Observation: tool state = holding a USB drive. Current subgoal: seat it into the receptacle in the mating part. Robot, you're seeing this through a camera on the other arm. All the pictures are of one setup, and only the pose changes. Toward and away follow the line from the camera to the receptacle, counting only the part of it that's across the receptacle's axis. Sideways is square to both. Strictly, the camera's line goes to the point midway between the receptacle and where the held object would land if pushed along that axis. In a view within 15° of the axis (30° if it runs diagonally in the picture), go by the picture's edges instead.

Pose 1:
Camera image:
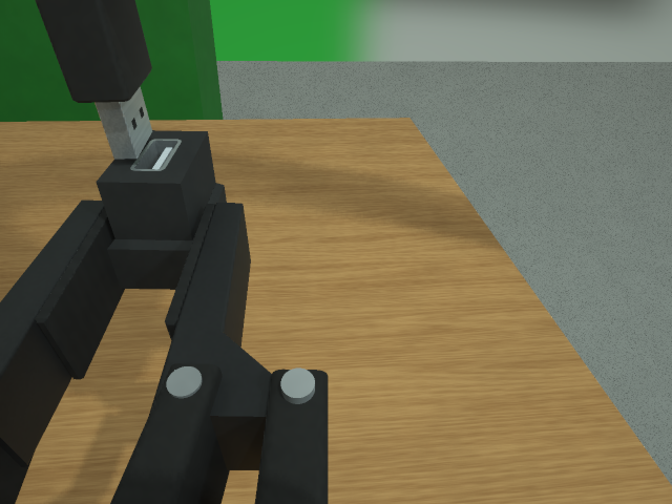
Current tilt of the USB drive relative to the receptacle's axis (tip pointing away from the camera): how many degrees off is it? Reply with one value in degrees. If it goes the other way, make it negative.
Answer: +1
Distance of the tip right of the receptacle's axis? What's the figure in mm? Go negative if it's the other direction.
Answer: -4
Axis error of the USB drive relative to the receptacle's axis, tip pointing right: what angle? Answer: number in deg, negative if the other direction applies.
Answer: +2
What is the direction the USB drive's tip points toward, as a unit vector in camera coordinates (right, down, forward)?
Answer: [0.01, 0.77, 0.64]

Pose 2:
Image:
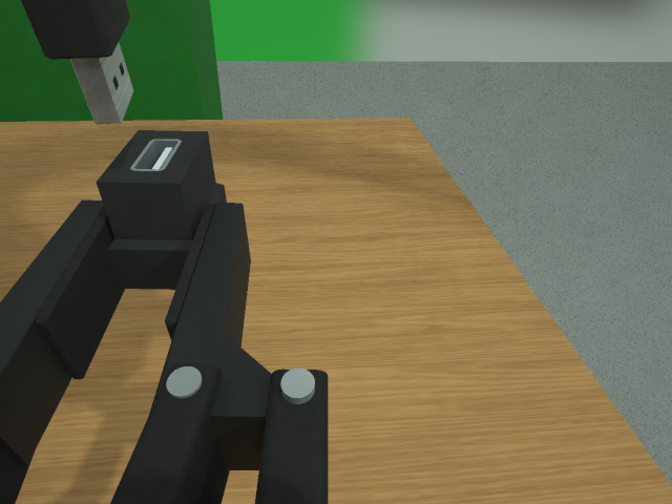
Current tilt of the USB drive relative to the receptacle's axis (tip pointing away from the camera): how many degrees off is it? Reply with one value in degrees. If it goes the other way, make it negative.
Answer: +6
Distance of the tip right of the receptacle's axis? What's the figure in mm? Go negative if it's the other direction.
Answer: -5
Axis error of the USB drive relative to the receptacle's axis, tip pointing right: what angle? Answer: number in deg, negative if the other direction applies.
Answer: +3
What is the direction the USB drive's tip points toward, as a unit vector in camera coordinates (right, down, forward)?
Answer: [-0.02, 0.71, 0.71]

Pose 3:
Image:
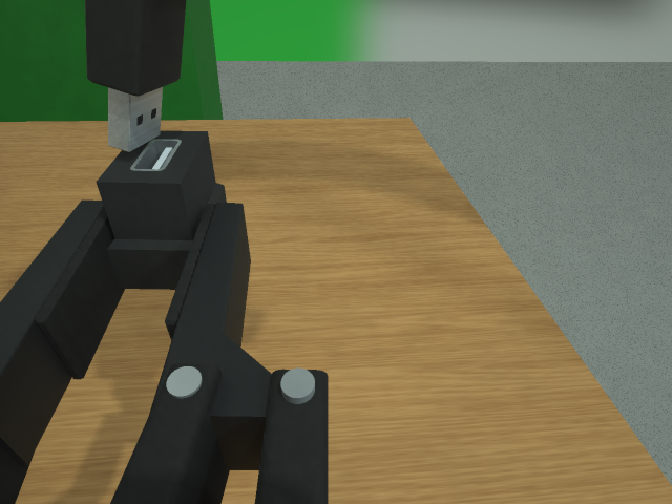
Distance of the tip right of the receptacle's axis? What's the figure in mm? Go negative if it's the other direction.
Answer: -3
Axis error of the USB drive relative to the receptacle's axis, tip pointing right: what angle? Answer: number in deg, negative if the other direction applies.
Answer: -15
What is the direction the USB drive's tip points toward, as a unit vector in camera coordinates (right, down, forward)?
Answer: [-0.25, 0.81, 0.52]

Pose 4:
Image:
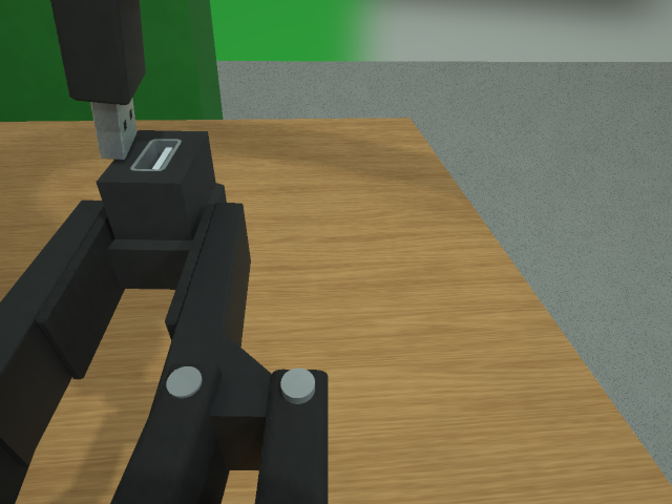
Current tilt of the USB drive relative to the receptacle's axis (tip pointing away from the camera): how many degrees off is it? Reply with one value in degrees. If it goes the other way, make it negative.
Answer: +3
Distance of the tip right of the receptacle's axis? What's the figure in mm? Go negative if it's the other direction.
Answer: -7
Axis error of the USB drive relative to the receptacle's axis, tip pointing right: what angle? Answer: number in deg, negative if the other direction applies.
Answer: -7
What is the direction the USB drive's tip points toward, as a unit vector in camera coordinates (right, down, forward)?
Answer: [-0.16, 0.77, 0.61]

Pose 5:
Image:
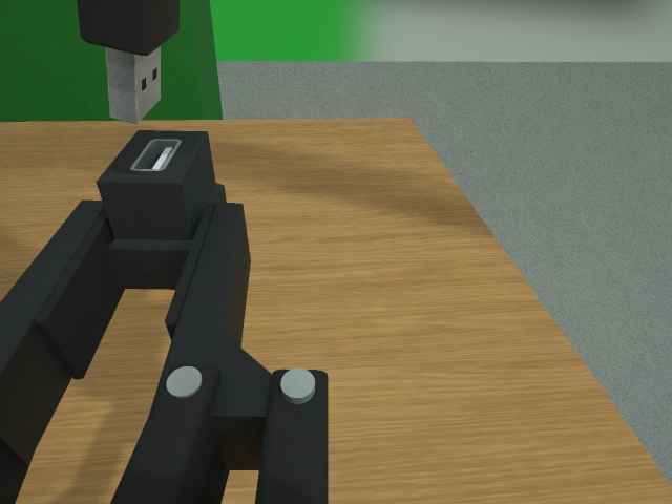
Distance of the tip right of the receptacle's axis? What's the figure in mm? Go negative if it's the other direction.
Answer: -2
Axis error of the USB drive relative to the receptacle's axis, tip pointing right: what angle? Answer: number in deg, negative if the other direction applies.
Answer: -11
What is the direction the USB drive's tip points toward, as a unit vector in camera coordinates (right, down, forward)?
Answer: [-0.22, 0.77, 0.60]

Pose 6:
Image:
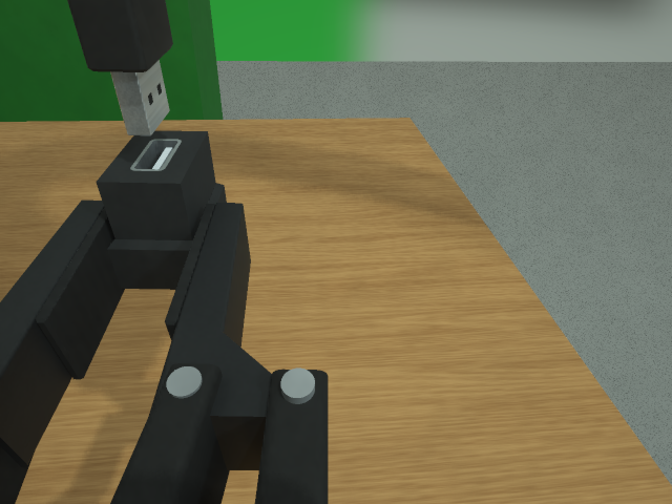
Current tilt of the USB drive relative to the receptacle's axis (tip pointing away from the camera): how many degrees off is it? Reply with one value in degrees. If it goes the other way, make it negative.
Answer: 0
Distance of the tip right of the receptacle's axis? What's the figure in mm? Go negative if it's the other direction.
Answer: 0
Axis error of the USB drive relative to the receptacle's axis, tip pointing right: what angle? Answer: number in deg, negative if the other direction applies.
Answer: 0
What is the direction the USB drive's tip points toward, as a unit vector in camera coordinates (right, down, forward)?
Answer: [-0.02, 0.79, 0.62]

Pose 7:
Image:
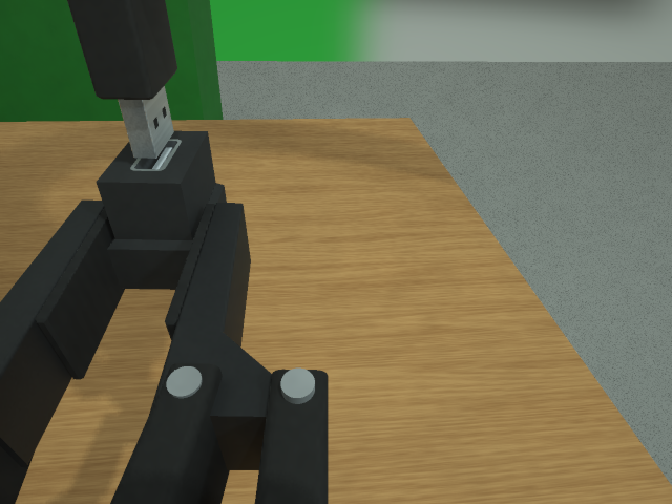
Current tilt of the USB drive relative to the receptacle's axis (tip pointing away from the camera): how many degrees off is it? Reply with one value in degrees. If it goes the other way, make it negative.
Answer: 0
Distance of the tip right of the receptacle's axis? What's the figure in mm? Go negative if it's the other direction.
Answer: 0
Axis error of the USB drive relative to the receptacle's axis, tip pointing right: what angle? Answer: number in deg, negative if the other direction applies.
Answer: 0
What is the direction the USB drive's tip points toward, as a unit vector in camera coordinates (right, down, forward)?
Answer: [-0.02, 0.79, 0.62]
